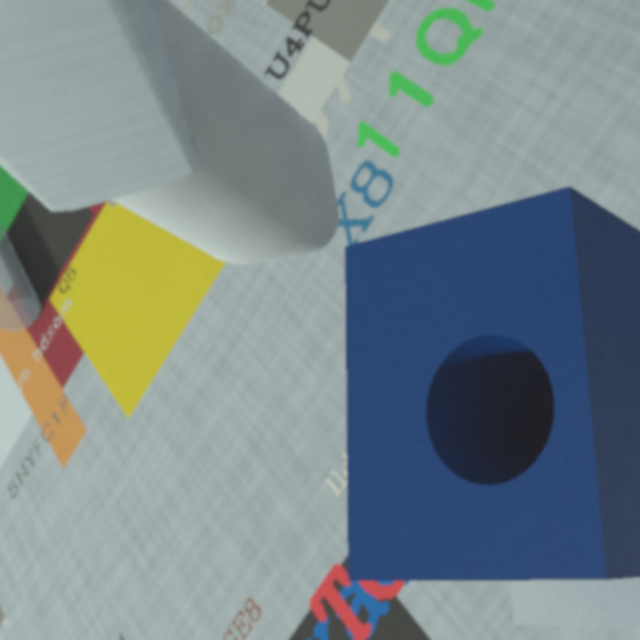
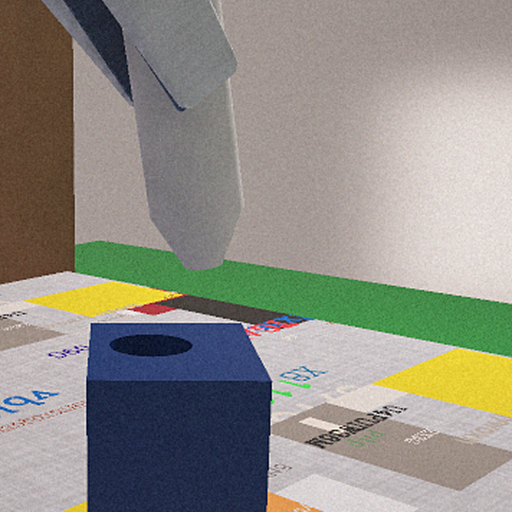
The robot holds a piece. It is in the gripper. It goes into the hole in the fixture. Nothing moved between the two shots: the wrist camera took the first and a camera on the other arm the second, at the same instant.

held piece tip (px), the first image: (312, 224)
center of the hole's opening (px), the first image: (487, 408)
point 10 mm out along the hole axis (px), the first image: (452, 401)
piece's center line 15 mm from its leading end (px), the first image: (254, 183)
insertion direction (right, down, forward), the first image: [0.60, 0.24, 0.76]
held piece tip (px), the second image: (203, 264)
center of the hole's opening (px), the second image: (150, 345)
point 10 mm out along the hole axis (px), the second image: (150, 310)
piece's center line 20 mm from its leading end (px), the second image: (193, 186)
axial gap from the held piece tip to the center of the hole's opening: 0.0284 m
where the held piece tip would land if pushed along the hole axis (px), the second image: (201, 372)
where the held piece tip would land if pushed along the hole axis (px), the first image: (419, 265)
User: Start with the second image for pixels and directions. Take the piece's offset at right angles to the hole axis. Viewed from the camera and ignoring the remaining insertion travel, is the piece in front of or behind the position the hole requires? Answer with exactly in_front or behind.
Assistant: in_front
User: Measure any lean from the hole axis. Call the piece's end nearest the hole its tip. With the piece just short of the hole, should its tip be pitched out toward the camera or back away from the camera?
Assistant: Out toward the camera
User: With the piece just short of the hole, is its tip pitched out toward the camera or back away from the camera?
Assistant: Back away from the camera
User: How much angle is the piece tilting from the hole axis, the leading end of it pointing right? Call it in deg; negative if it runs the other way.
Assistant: 8
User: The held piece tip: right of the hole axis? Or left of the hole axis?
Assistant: right
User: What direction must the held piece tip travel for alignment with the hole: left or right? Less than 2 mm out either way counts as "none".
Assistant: left
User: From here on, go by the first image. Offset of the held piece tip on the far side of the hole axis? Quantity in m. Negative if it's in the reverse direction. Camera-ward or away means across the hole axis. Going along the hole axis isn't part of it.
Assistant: 0.0212
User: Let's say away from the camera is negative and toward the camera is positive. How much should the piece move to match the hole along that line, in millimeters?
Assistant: +21.2 mm
